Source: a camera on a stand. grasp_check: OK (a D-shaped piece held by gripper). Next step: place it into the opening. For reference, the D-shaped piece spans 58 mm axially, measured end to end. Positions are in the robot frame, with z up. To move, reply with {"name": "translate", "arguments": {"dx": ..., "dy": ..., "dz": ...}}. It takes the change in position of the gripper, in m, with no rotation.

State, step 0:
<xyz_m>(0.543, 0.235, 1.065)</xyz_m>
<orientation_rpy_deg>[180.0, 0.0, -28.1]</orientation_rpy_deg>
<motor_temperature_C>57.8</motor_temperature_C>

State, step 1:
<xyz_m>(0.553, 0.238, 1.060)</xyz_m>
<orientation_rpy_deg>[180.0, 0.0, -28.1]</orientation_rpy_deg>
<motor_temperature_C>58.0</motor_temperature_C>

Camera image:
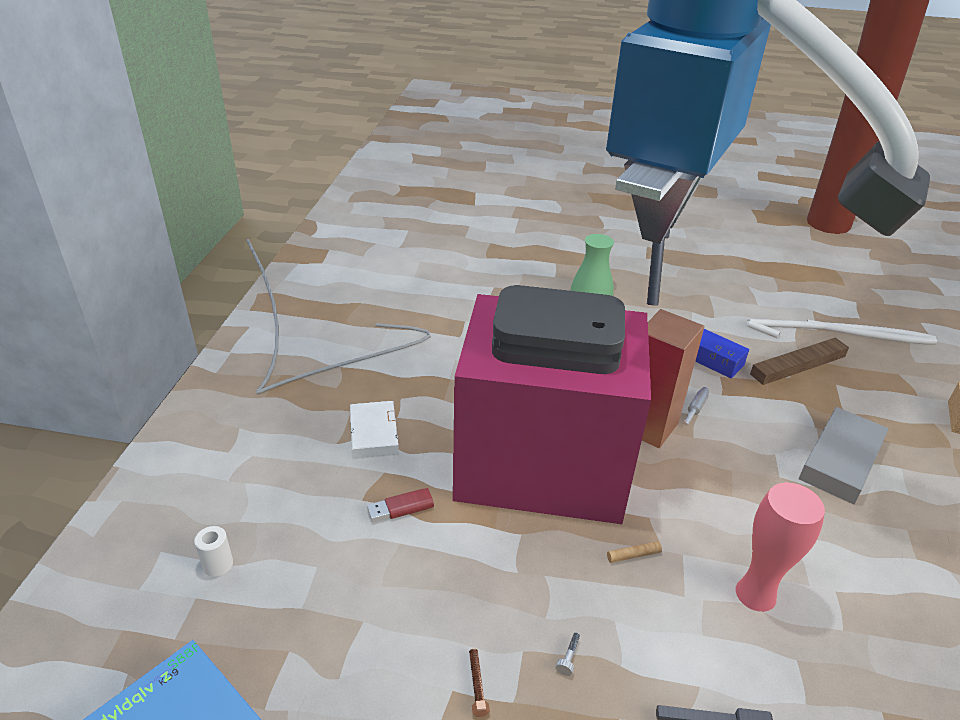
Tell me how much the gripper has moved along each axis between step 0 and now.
(0.010, 0.003, -0.005)

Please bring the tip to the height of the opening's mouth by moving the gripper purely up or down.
{"name": "translate", "arguments": {"dx": 0.000, "dy": 0.000, "dz": -0.002}}

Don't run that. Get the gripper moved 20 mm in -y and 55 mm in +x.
{"name": "translate", "arguments": {"dx": 0.055, "dy": -0.020, "dz": 0.000}}
